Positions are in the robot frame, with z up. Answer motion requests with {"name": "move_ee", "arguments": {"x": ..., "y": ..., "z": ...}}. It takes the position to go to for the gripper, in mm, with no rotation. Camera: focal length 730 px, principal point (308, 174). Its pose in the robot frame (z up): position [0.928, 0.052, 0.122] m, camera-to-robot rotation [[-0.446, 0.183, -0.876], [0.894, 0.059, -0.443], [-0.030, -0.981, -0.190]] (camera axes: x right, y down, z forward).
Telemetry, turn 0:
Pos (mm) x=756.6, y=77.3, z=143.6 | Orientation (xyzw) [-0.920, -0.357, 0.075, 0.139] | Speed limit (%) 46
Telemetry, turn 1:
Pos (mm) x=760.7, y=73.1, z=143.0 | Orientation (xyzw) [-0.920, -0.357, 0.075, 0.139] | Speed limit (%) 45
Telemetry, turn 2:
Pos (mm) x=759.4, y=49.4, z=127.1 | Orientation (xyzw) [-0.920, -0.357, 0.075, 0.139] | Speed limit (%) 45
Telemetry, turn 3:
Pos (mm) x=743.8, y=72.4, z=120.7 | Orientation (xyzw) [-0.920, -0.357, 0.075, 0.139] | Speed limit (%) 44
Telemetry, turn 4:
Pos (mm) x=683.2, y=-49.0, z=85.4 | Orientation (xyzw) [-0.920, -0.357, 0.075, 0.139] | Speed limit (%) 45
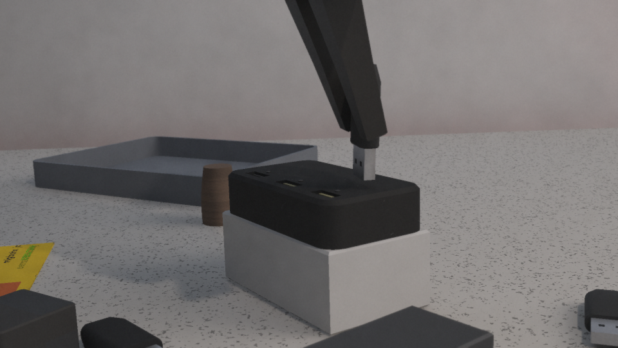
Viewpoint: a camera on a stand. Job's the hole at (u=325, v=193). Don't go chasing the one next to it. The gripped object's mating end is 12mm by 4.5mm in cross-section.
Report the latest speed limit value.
45%
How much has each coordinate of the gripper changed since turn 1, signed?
x=-77.5, y=-122.1, z=-57.6
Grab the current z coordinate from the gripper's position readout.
85.4
